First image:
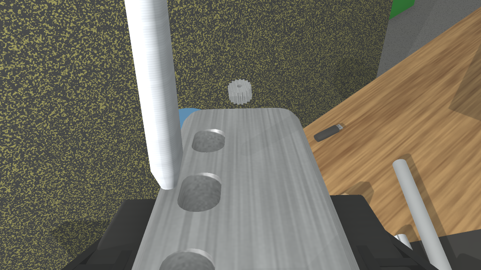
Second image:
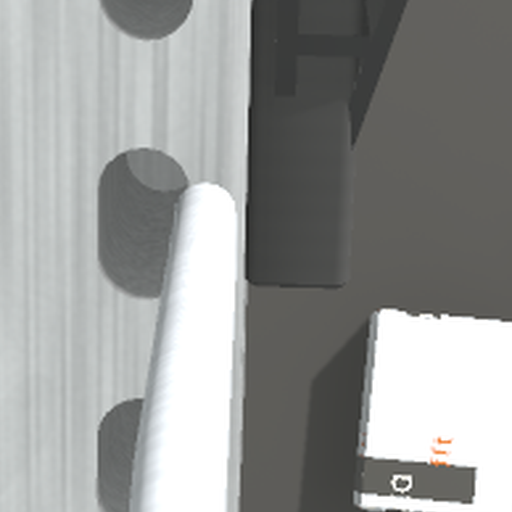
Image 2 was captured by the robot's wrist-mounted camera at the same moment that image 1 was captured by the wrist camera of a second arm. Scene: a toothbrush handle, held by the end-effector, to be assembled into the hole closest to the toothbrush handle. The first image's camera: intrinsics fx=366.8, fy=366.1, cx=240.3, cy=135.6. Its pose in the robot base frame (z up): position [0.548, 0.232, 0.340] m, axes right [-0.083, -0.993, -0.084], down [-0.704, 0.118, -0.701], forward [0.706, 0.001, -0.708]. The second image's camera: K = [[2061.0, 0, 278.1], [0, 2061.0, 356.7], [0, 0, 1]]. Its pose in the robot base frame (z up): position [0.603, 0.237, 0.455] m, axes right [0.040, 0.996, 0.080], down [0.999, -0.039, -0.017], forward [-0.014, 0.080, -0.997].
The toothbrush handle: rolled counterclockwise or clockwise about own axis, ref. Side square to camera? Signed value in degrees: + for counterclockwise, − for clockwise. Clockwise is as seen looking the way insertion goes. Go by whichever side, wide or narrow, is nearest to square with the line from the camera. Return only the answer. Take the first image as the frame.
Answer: -11.9
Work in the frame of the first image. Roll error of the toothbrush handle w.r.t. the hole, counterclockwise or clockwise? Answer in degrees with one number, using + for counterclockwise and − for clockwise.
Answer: 1.4
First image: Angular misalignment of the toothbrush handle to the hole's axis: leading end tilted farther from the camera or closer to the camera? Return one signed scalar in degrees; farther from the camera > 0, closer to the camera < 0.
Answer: 1.2
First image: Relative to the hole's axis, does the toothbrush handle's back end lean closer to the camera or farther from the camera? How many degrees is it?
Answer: 1.2° closer
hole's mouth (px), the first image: (200, 190)
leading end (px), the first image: (170, 180)
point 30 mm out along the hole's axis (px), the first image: (186, 19)
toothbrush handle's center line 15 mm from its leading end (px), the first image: (160, 101)
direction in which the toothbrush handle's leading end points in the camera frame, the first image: [0.03, 0.90, 0.44]
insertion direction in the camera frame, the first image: [0.02, 0.91, 0.42]
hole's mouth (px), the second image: (143, 224)
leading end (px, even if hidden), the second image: (206, 233)
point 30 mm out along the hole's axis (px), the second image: (117, 345)
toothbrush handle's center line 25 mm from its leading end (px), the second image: (197, 325)
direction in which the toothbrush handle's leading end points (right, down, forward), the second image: [-0.01, -0.31, 0.95]
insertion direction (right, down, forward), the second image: [0.00, -0.33, 0.94]
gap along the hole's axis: 2.5 mm
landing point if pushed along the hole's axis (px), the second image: (207, 224)
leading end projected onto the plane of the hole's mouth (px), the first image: (171, 191)
